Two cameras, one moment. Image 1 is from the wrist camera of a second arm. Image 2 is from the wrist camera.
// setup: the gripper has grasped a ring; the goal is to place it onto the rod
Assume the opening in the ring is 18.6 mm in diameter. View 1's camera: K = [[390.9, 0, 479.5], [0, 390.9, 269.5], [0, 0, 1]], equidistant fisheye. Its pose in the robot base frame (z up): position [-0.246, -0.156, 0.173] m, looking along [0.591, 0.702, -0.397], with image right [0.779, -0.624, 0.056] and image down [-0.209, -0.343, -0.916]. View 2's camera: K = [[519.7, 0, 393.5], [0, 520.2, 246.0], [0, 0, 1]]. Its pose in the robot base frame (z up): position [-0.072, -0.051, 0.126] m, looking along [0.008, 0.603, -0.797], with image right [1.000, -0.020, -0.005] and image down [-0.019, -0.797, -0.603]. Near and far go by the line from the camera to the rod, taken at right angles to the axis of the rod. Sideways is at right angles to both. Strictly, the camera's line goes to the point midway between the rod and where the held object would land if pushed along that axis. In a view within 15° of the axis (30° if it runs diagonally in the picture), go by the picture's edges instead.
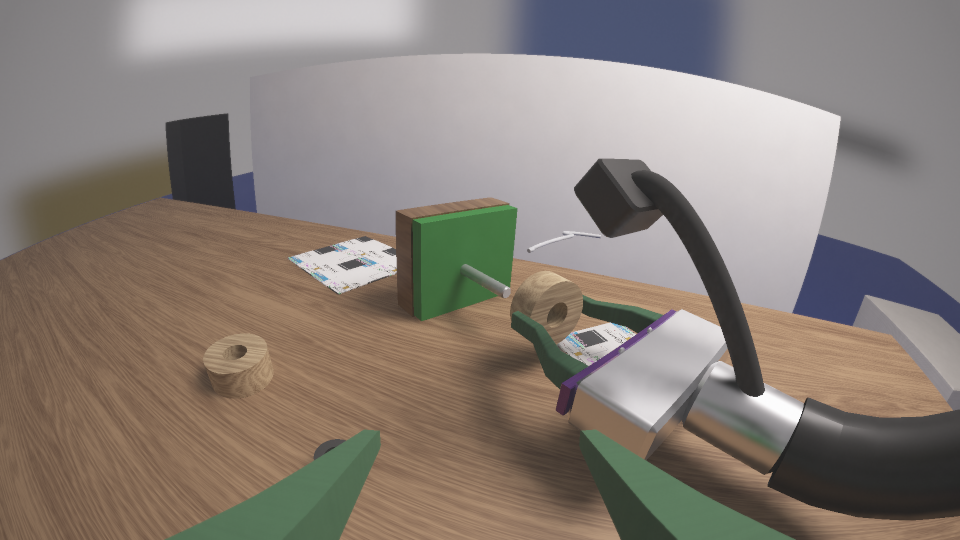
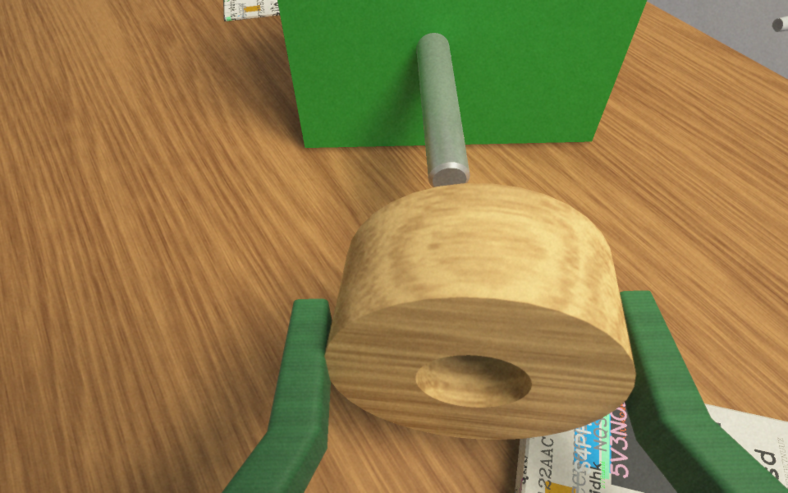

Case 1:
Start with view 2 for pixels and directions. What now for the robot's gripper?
Swing the ring's back end 7 deg right and 4 deg to the far side, pivoting on its leading end. Move the ring 4.3 mm to the far side. Then slide it straight on.
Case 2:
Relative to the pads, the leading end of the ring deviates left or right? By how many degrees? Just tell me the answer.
Right, 8 deg
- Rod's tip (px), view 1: (506, 293)
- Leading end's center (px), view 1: (537, 302)
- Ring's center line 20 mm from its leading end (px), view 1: (556, 314)
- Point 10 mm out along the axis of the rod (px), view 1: (515, 298)
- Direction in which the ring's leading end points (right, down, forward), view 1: [-0.52, -0.32, 0.79]
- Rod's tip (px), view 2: (449, 180)
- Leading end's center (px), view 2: (474, 277)
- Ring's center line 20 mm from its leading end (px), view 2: (472, 375)
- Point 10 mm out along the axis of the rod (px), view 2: (453, 213)
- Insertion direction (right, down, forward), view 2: [-0.03, -0.80, 0.60]
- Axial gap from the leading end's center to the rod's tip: 30.1 mm
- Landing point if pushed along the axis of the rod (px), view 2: (458, 165)
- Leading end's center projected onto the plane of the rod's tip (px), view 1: (508, 287)
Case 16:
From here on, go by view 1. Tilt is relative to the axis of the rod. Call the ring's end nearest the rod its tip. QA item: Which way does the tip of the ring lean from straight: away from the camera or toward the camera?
The tip leans 8° away from the camera.
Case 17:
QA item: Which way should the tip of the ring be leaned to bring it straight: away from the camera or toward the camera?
The tip should be leaned 8° toward the camera.
